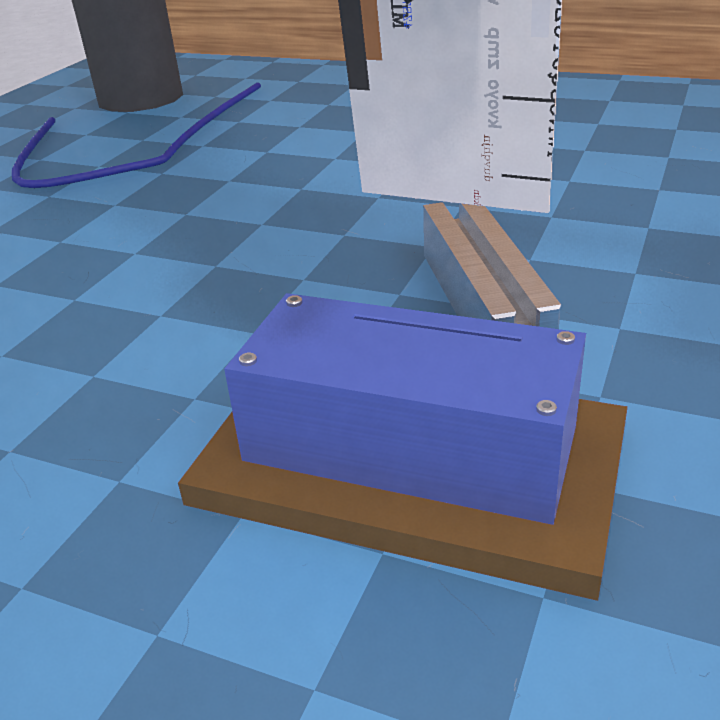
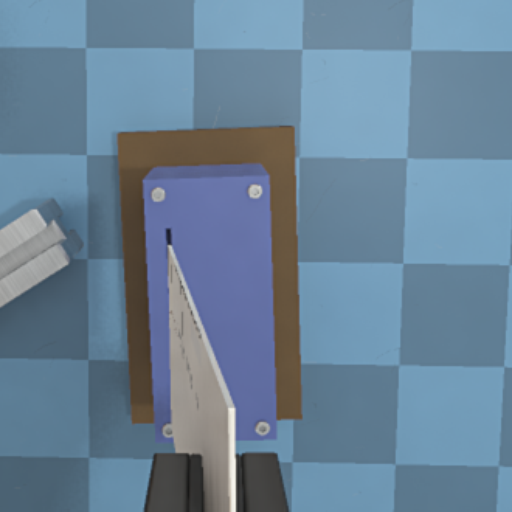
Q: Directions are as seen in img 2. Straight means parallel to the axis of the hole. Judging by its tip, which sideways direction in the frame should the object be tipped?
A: Right
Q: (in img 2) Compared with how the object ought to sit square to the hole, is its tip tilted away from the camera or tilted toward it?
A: Away from the camera
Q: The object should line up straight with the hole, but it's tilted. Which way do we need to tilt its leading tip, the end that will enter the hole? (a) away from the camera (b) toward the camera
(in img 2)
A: b
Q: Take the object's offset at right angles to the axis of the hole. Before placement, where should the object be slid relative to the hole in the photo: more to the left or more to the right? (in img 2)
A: It should be slid more to the left.
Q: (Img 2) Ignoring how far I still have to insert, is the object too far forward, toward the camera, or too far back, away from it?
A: It's too far forward.
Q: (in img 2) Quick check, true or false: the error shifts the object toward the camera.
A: True
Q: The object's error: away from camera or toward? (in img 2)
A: Toward the camera.
